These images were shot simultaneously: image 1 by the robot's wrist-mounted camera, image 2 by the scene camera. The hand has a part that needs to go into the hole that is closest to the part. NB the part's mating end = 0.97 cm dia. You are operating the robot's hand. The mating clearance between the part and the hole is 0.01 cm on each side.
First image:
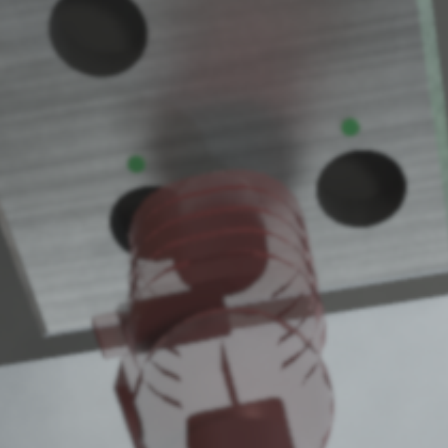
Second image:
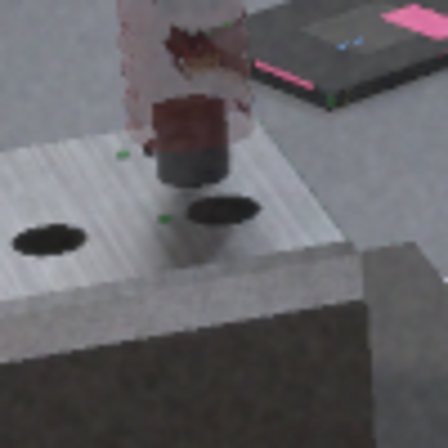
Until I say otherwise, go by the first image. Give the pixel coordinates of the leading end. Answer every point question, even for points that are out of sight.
(216, 209)
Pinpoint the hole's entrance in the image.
(154, 224)
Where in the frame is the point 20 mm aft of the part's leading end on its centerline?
(226, 321)
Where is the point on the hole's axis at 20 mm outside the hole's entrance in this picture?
(136, 336)
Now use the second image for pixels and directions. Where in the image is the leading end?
(194, 176)
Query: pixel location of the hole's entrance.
(222, 210)
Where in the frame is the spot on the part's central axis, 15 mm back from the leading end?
(185, 62)
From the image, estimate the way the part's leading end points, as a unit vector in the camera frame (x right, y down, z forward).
[0.08, 0.85, 0.51]
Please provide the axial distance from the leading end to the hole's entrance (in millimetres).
2 mm
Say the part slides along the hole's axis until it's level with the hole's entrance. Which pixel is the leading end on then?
(195, 191)
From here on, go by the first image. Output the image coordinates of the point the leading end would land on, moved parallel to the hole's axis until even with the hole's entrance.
(217, 199)
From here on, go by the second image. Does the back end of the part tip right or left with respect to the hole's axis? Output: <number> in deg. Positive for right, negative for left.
-0.2
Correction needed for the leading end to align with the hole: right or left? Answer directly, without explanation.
right
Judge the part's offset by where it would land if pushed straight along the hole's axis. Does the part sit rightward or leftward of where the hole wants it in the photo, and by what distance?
Leftward, 3 mm
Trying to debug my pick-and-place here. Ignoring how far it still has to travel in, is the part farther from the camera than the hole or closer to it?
Farther
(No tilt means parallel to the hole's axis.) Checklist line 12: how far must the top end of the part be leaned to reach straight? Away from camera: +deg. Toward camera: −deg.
-4.6°
